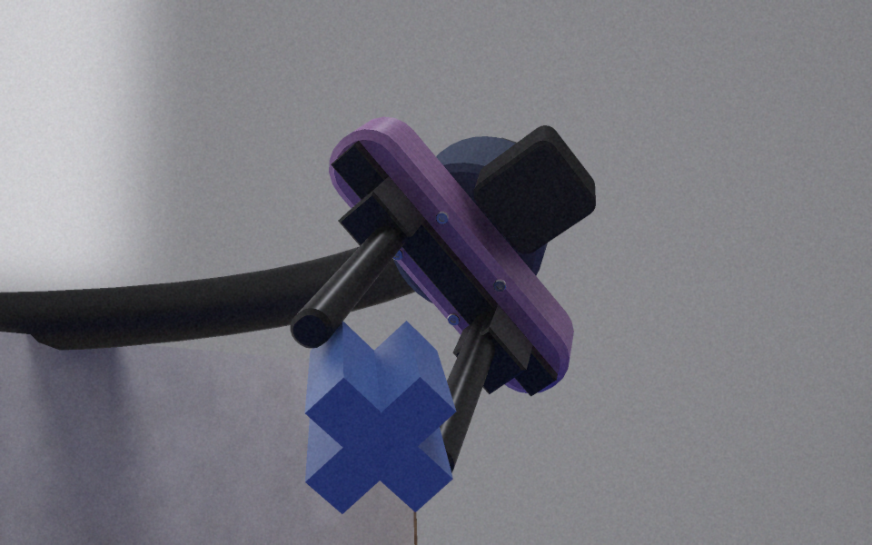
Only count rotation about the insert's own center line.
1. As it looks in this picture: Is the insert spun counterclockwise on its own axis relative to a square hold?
Yes

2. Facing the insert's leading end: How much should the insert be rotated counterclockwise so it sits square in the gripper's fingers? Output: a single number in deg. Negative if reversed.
-3

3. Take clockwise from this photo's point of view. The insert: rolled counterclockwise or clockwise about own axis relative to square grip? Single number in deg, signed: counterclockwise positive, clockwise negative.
+3
